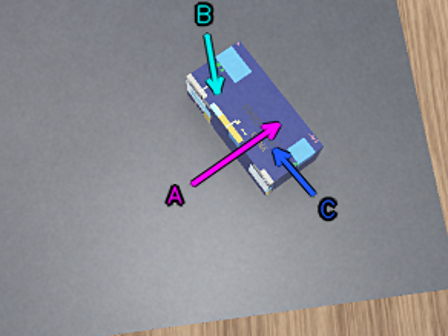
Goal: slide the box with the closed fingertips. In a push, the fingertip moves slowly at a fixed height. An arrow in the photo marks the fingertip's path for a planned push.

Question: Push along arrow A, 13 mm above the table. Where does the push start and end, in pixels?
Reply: From (193, 183) to (277, 125)

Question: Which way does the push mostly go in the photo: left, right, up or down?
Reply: right

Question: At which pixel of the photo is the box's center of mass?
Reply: (252, 118)

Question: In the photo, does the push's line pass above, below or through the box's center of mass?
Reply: Below it

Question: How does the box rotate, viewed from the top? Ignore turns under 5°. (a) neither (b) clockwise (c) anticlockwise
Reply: c
